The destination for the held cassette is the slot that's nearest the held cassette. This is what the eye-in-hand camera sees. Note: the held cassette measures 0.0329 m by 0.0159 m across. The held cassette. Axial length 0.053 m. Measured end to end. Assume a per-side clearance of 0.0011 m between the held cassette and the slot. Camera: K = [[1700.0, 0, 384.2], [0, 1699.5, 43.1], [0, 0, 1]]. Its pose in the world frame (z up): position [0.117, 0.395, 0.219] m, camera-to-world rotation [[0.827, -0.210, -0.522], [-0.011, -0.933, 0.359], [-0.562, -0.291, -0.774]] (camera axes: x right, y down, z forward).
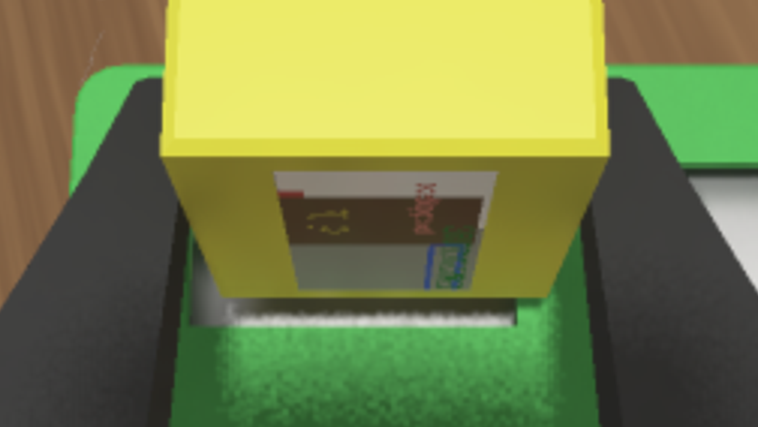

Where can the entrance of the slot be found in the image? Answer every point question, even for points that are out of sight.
[353, 243]
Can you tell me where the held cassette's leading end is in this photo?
[384, 223]
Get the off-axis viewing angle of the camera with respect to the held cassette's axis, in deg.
14
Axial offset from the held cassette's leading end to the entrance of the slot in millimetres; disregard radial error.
Hard to tell from nearly end-on: probably 5 to 24 mm. A side view would settle it.
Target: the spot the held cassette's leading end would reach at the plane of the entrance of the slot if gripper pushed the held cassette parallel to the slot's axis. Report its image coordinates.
[384, 243]
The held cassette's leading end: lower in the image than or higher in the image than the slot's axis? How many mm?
0 mm
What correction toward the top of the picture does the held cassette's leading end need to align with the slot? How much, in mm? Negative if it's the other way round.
0
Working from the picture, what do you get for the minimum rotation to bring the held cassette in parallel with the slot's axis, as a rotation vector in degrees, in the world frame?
[0, 0, 0]
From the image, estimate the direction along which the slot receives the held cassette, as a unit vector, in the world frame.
[-0.56, 0.01, -0.83]
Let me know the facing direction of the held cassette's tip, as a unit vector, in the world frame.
[-0.56, 0.01, -0.83]
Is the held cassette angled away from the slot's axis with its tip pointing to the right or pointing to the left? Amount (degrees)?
0°
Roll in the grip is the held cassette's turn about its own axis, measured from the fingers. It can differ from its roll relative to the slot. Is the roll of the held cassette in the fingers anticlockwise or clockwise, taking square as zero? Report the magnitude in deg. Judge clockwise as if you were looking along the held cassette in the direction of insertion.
0°
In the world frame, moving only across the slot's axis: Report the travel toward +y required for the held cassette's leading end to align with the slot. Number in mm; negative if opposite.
0
